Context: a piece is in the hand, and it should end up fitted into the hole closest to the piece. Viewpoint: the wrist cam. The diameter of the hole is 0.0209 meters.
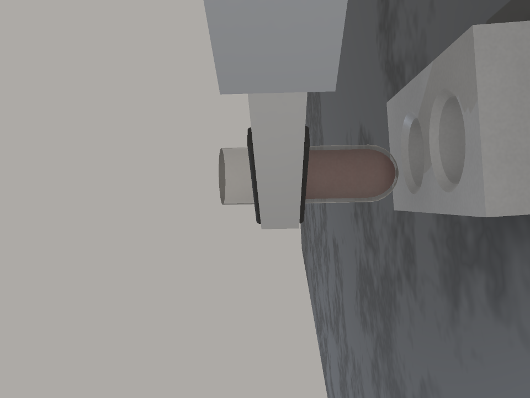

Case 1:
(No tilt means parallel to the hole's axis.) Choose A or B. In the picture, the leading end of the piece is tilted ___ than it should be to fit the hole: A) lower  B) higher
A
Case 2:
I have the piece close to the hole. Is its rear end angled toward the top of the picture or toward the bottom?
Top
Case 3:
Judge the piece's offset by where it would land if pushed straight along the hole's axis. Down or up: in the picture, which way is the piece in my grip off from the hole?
down
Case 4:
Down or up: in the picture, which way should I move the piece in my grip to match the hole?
up
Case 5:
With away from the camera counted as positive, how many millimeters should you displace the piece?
2 mm
